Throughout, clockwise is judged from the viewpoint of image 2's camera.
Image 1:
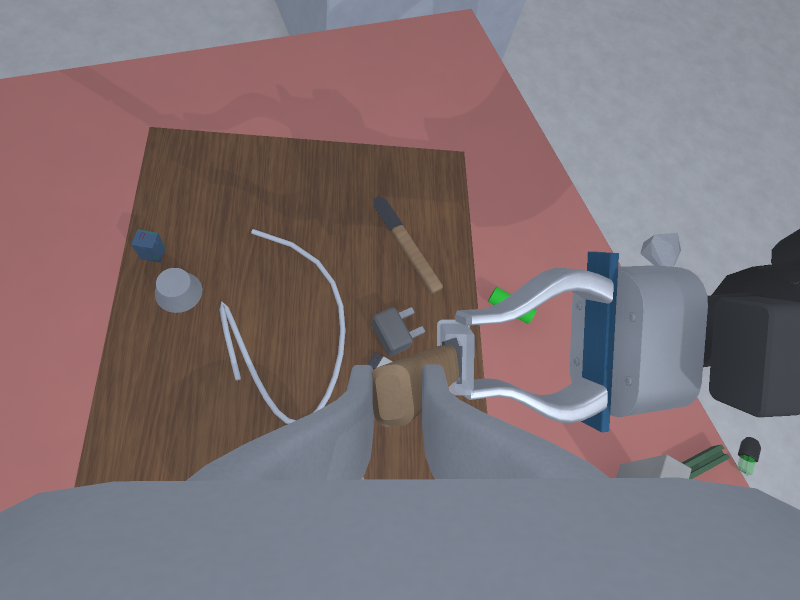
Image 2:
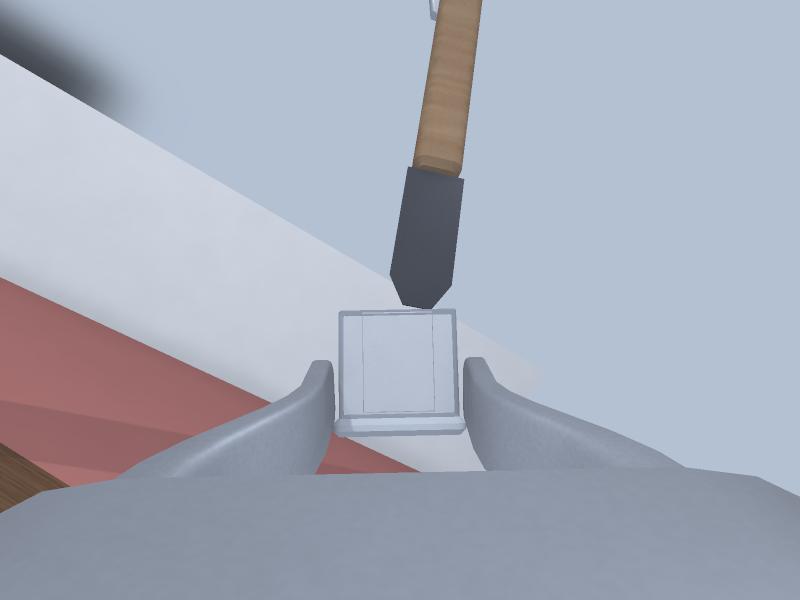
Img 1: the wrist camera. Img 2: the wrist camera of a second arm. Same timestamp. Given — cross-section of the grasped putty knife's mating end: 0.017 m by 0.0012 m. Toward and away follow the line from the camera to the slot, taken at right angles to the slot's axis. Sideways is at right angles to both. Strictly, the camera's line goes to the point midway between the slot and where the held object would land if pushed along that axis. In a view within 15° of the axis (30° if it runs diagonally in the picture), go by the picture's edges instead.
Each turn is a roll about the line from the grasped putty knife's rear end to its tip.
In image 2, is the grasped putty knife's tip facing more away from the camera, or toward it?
Toward

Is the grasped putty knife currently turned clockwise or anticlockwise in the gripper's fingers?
Clockwise
